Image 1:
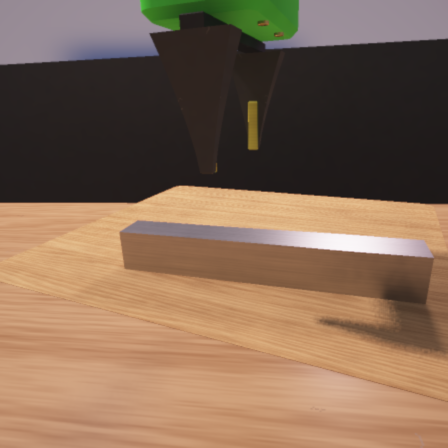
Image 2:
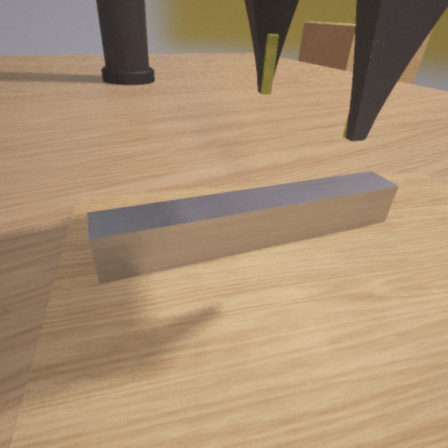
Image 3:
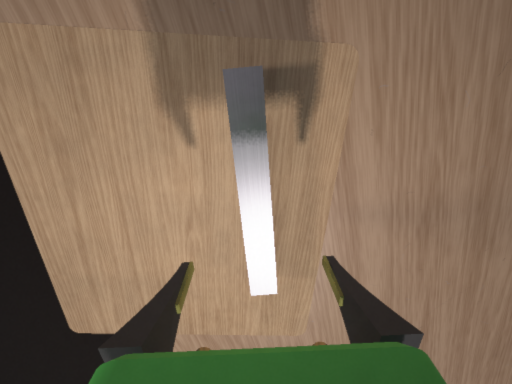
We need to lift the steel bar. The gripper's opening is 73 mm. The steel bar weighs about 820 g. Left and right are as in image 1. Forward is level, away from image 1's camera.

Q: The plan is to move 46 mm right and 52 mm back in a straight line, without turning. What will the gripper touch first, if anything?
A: Nothing
